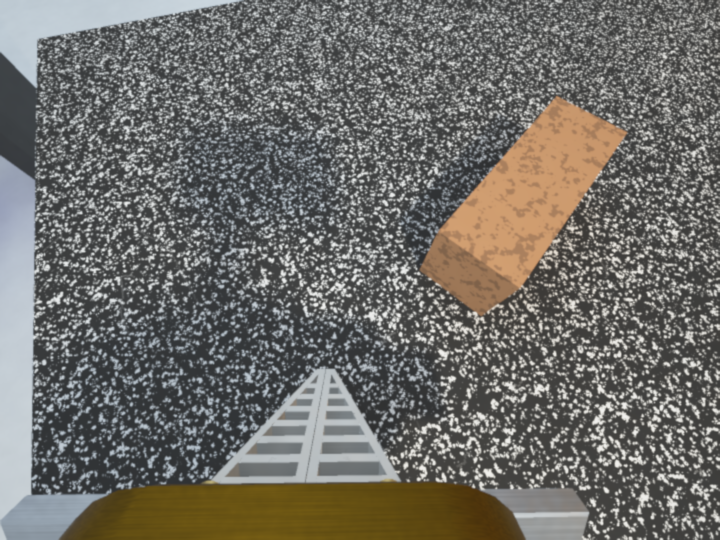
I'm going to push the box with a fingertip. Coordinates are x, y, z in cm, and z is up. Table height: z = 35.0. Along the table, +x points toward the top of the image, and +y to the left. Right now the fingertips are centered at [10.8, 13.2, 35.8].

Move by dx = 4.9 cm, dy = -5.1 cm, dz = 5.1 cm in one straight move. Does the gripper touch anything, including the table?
No
